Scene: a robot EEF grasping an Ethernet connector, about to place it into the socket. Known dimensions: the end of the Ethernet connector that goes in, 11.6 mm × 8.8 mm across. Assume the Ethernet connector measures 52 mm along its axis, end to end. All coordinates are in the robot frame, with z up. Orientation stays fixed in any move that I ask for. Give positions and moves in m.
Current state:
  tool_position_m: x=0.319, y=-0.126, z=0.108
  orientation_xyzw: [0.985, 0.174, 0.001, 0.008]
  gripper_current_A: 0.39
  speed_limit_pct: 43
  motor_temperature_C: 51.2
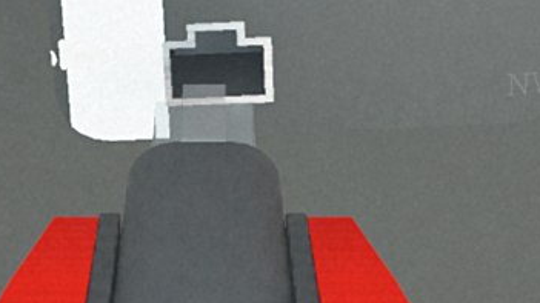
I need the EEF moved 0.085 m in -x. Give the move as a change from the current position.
x=-0.085, y=0.000, z=0.000
